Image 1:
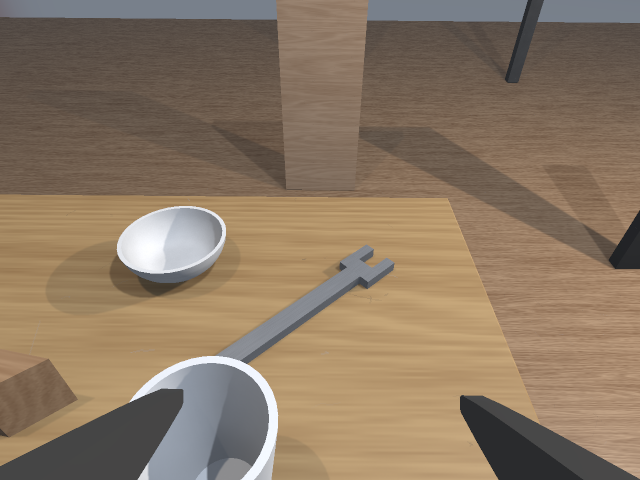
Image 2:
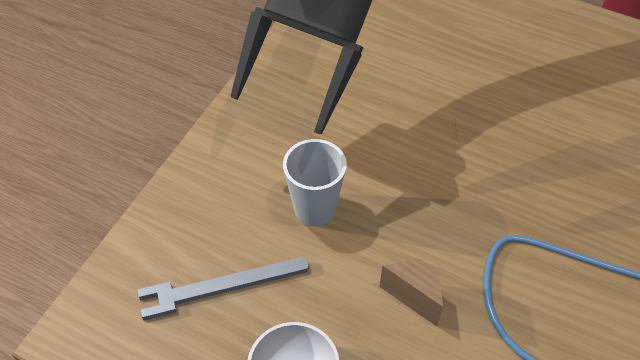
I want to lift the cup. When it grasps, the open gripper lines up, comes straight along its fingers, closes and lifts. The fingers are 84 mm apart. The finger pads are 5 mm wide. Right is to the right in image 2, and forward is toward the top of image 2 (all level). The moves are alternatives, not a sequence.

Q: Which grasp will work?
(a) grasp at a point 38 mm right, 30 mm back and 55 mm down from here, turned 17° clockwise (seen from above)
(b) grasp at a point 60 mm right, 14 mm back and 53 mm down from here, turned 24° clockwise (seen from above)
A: (a)

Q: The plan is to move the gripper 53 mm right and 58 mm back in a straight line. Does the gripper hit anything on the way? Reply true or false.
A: false

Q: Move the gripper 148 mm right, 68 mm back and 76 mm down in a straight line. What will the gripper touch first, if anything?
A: The cup

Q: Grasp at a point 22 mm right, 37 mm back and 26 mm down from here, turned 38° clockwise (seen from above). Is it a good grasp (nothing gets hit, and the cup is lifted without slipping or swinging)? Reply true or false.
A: false

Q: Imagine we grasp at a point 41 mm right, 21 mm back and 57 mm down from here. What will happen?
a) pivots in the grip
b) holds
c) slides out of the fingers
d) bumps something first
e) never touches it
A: b

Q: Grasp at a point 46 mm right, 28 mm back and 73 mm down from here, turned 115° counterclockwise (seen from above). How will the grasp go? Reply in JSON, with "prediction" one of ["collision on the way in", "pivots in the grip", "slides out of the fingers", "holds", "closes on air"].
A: {"prediction": "holds"}

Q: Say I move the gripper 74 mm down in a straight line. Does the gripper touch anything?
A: Yes.

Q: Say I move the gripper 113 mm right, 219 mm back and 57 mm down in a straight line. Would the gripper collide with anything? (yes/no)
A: no

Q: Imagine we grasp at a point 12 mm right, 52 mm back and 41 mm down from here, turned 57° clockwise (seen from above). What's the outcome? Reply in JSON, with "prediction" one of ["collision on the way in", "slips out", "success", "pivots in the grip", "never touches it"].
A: {"prediction": "collision on the way in"}

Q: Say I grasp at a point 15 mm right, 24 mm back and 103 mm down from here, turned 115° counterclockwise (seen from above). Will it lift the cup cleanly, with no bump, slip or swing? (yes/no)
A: no

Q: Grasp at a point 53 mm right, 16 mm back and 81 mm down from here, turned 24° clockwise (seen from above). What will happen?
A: A finger catches its edge, and pushes it aside.

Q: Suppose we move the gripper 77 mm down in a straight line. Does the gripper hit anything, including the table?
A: Yes.

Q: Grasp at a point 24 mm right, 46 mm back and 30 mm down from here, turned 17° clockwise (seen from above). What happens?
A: The fingers miss it, and close on air.
